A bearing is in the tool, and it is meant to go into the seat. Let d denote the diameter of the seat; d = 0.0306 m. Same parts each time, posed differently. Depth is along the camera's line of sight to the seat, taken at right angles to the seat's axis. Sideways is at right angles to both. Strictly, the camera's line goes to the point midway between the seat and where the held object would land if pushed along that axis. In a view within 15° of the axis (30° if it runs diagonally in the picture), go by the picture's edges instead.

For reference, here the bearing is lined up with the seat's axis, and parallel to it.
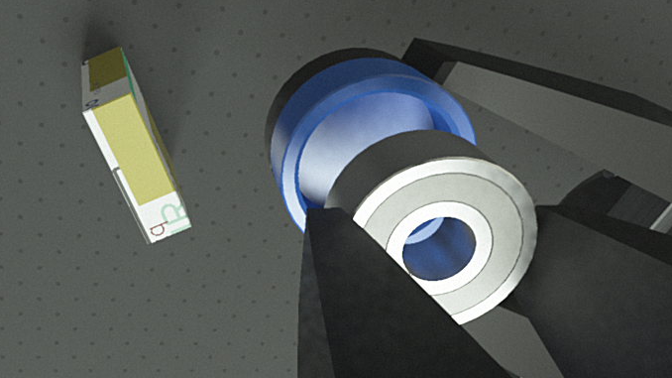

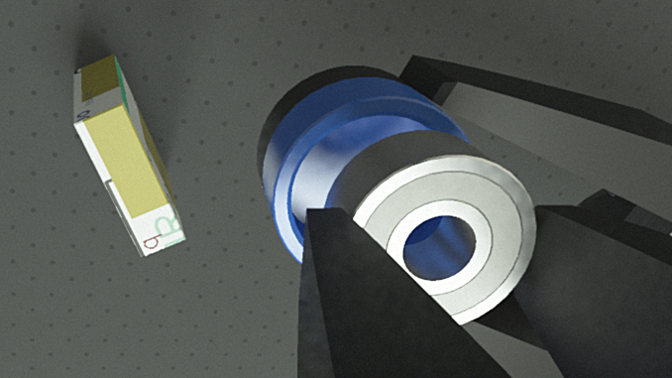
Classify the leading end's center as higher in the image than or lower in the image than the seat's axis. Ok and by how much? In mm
higher, 1.8 mm

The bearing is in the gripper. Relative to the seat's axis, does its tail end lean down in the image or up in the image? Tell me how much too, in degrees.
up, 2 deg

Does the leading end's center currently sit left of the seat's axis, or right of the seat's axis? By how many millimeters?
right, 2.4 mm

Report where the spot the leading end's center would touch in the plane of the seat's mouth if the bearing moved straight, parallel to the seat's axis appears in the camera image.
[389, 188]

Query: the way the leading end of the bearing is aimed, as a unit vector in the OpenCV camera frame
[-0.02, -0.40, 0.91]

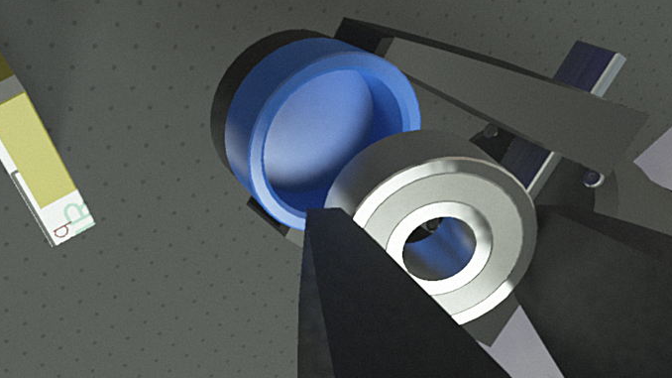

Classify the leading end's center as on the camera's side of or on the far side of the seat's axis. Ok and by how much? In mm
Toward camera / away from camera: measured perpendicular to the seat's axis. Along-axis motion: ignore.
far side, 1.6 mm

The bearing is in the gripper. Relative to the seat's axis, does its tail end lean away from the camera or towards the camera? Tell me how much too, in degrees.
towards, 12 deg

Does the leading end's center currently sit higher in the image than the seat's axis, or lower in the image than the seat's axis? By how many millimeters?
lower, 2.0 mm

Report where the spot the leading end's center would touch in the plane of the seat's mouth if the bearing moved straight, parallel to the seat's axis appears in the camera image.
[336, 158]

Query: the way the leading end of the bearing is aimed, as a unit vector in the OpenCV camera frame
[-0.01, -0.43, 0.90]

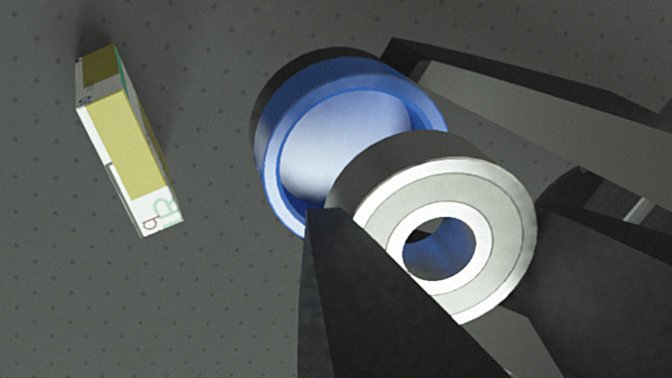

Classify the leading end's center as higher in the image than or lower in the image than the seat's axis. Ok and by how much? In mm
higher, 1.3 mm

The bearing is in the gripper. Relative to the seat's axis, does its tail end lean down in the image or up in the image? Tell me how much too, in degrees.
0 deg

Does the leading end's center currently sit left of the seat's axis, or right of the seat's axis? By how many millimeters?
right, 2.6 mm

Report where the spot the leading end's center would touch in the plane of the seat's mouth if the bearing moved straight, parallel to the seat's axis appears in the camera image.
[370, 160]

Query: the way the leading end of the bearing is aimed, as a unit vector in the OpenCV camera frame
[-0.01, -0.43, 0.90]

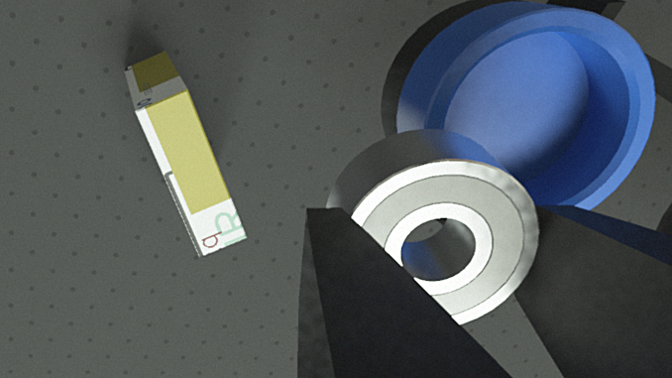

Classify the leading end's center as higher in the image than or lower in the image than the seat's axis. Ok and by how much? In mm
lower, 13.7 mm

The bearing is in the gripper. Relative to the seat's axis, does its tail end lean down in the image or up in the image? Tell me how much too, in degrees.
down, 5 deg

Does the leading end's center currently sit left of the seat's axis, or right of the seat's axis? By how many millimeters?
left, 19.6 mm

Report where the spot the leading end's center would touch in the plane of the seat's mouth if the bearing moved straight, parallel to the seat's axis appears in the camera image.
[409, 206]

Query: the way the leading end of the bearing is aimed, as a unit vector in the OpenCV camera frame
[0.05, -0.45, 0.89]

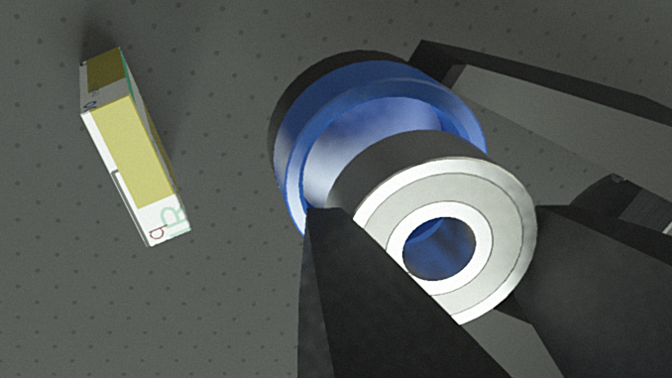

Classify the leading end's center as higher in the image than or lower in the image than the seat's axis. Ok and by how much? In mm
lower, 0.4 mm

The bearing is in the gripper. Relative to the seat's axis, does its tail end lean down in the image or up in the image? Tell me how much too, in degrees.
0 deg

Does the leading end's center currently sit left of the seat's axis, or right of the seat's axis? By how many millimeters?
0.0 mm

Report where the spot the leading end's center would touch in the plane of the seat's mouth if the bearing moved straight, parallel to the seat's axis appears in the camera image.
[385, 180]

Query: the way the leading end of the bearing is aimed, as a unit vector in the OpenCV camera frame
[-0.01, -0.43, 0.90]

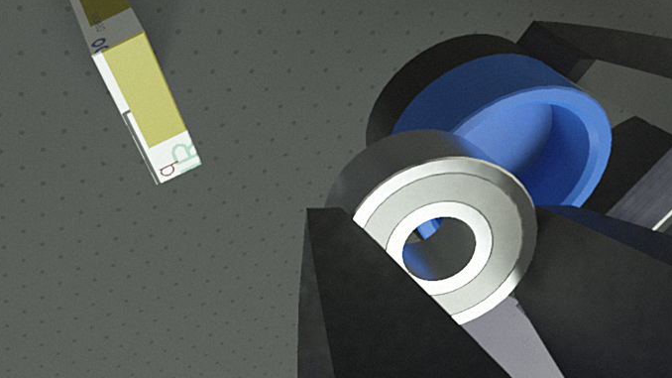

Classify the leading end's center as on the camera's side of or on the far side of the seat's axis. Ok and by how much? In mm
camera's side, 19.0 mm

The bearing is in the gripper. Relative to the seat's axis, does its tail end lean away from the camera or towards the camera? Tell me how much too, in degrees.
towards, 14 deg

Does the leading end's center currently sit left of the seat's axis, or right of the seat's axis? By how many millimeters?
left, 16.4 mm

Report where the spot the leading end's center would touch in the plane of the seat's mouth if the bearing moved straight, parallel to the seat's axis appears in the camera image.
[387, 180]

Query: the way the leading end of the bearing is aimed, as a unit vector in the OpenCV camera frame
[-0.01, -0.43, 0.90]

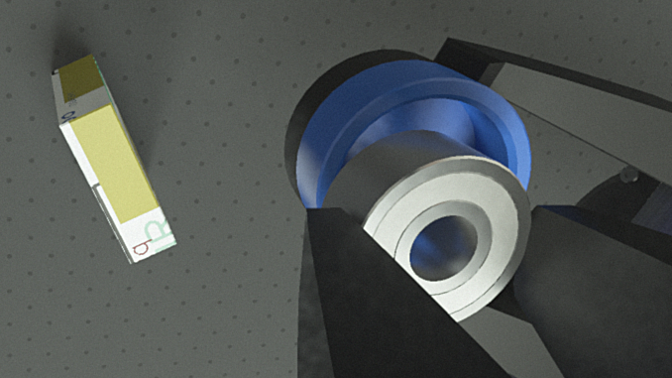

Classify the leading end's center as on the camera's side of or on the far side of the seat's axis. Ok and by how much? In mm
camera's side, 1.9 mm

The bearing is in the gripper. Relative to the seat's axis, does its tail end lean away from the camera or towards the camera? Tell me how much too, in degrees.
away, 5 deg

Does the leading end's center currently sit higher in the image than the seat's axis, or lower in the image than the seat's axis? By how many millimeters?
lower, 5.9 mm

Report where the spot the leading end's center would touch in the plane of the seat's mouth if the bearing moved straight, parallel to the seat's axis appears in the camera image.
[391, 204]

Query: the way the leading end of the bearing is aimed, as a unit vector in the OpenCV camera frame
[-0.20, -0.41, 0.89]
